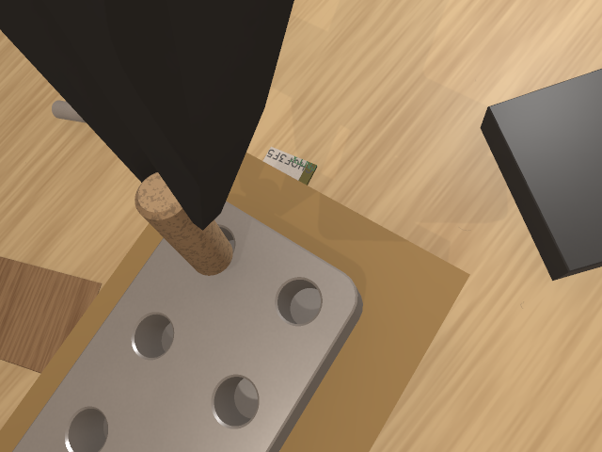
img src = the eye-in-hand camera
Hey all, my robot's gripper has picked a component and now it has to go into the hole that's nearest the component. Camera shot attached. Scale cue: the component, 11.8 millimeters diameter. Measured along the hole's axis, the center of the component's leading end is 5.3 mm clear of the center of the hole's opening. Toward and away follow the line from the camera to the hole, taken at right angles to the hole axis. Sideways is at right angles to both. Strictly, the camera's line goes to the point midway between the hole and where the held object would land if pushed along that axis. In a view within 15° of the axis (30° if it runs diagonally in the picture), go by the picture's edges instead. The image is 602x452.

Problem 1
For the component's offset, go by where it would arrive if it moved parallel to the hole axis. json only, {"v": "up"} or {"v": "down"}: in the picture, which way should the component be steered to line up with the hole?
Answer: {"v": "up"}
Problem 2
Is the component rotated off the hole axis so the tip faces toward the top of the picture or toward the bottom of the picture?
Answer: down
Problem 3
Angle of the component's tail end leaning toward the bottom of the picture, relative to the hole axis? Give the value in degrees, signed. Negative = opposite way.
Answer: -10
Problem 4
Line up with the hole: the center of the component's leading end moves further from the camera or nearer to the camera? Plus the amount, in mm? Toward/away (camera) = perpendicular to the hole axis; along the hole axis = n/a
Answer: 4.4 mm further
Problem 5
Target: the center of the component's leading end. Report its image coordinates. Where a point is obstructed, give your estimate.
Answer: x=213, y=256
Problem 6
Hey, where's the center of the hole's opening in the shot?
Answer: x=214, y=245
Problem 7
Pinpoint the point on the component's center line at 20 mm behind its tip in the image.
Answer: x=188, y=225
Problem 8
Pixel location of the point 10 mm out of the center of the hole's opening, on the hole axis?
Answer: x=199, y=236
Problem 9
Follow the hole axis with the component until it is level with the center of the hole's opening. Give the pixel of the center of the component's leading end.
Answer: x=220, y=261
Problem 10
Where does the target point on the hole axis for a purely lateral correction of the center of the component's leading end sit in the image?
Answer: x=206, y=241
